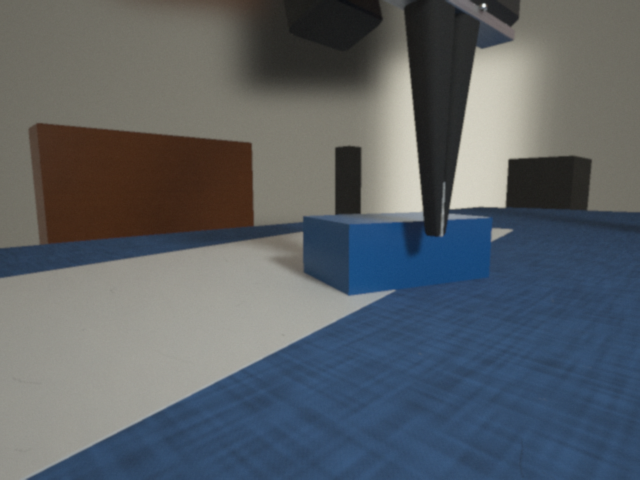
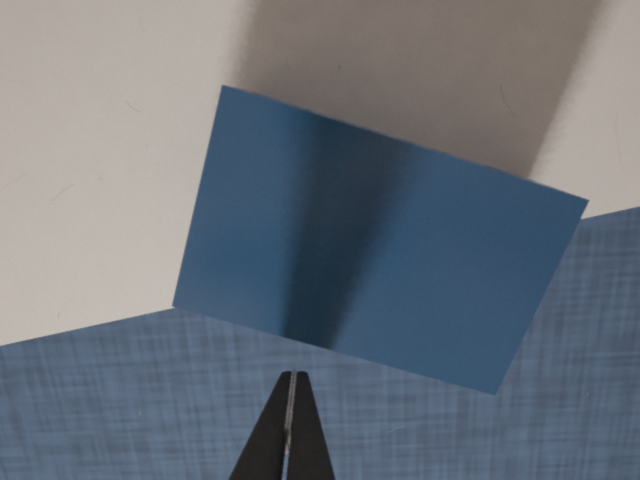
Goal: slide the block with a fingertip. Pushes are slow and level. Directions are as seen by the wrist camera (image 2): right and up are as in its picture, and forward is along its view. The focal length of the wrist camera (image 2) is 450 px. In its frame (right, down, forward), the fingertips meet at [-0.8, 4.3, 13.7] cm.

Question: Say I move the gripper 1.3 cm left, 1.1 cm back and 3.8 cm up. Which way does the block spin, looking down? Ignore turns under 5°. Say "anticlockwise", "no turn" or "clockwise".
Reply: clockwise

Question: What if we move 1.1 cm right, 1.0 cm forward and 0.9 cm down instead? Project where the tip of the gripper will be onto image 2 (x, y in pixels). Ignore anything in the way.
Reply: [330, 398]

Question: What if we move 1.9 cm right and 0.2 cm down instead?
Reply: [355, 385]

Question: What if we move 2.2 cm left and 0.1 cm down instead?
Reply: [221, 384]

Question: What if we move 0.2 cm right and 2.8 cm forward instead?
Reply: [304, 356]

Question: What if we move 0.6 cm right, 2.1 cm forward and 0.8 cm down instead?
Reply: [315, 384]
